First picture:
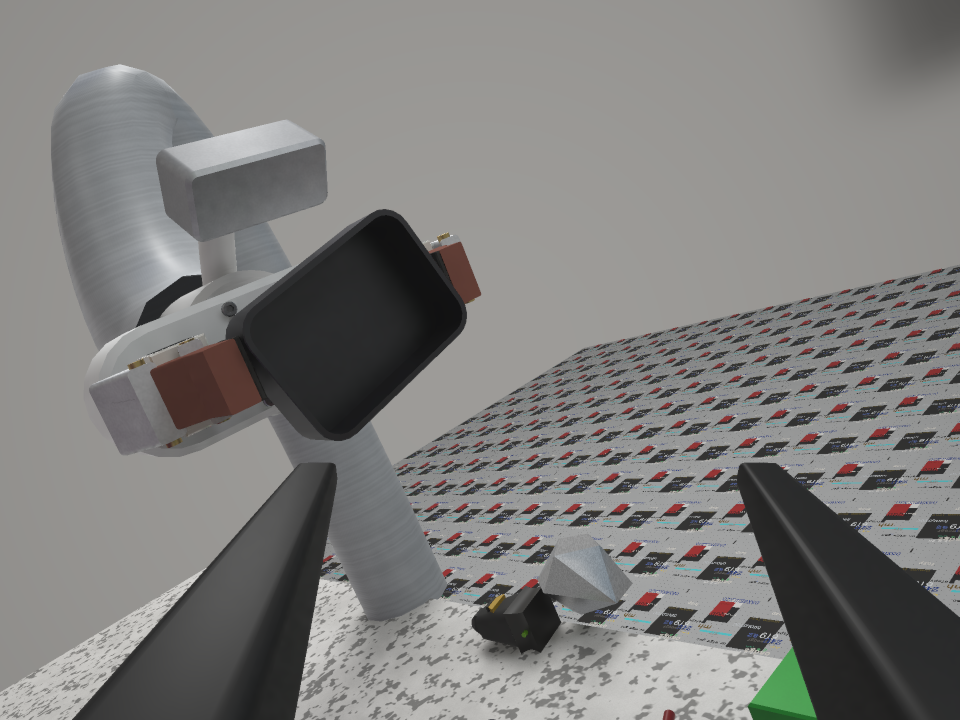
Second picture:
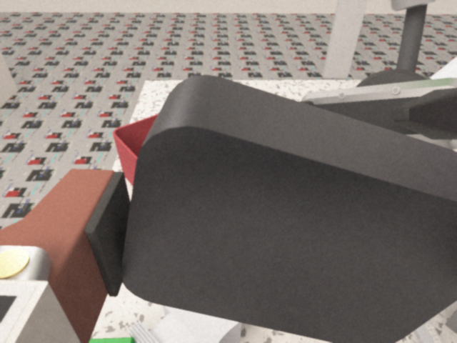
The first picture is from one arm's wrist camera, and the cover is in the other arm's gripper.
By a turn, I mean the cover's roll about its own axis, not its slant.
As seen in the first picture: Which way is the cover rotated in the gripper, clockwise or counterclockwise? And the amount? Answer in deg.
16° counterclockwise
